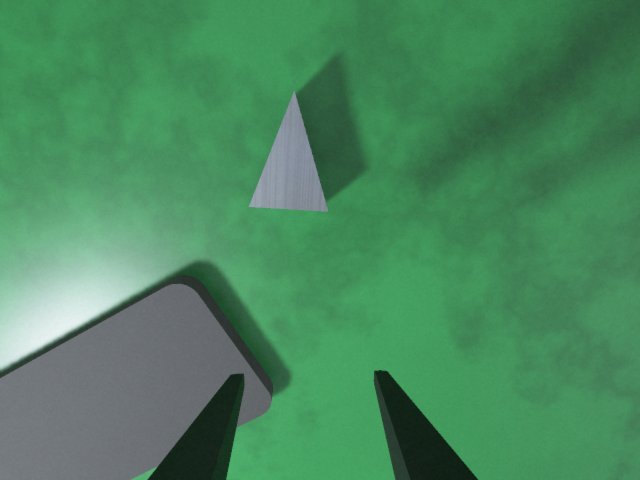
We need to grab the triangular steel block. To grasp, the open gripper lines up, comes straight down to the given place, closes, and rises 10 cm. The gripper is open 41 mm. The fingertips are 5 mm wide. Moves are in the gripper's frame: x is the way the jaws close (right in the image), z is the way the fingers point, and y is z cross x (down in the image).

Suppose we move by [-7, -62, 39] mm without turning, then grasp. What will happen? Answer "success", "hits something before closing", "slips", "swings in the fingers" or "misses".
misses
